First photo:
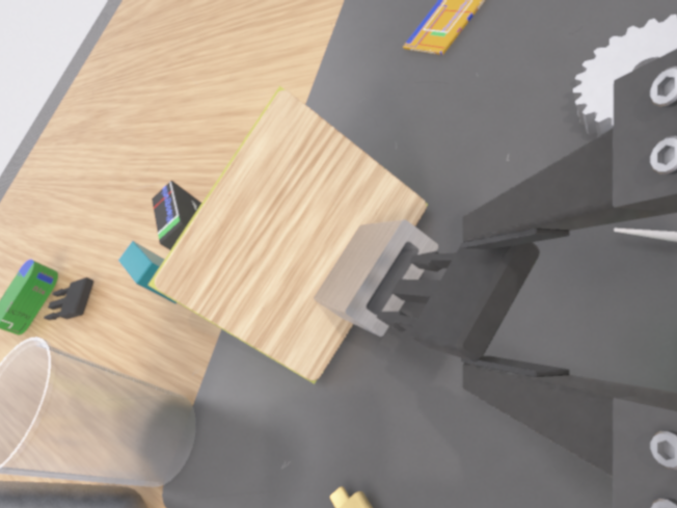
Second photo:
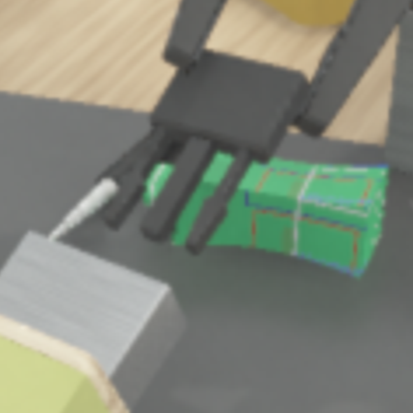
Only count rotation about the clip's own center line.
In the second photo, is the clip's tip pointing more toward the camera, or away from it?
toward

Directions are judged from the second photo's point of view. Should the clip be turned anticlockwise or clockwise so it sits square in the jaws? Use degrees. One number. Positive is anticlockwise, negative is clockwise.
-31.8
